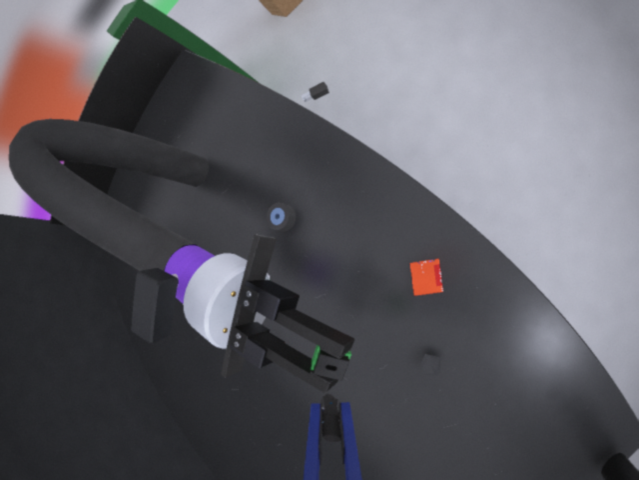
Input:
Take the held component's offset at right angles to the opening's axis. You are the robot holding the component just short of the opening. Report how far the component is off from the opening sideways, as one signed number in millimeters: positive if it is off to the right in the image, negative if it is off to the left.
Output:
-2.1 mm

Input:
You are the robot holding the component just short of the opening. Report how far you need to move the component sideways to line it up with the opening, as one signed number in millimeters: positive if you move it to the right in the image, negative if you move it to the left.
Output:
+2.1 mm

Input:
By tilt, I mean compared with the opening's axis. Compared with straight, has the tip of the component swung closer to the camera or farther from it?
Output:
farther

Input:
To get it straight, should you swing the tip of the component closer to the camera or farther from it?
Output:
closer

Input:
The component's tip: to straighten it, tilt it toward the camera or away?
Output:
Toward, by 4°.

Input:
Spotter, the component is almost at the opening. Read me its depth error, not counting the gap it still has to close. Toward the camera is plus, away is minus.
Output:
-7.8 mm

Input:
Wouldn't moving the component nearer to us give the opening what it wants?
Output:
Yes

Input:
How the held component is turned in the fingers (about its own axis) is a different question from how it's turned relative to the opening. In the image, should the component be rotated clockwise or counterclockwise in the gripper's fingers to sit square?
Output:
counterclockwise

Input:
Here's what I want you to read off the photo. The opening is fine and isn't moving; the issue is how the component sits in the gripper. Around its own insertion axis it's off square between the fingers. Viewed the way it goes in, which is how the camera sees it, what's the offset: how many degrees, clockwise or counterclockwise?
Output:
18 degrees clockwise

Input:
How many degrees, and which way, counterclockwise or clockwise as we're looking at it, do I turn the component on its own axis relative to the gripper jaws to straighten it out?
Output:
18 degrees counterclockwise
